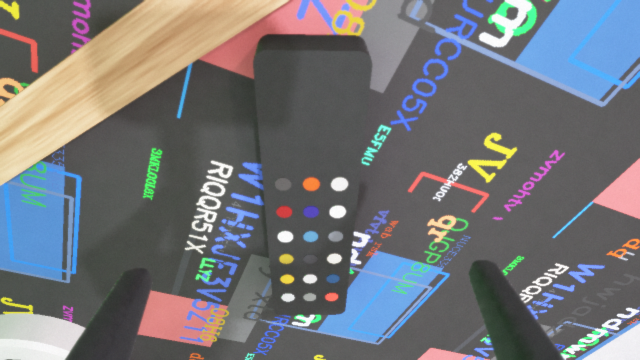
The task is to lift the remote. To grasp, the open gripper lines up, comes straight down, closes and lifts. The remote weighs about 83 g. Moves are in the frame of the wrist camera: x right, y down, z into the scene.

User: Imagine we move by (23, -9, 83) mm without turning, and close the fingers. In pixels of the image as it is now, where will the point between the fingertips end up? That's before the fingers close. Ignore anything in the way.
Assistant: (364, 210)

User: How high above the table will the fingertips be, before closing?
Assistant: 12 mm

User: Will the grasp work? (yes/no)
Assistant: no

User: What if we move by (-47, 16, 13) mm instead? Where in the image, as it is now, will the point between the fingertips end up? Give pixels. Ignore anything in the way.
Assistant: (149, 317)

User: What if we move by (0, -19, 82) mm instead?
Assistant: (315, 189)

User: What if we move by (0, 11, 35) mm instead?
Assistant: (314, 279)

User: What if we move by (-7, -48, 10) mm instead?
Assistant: (287, 91)
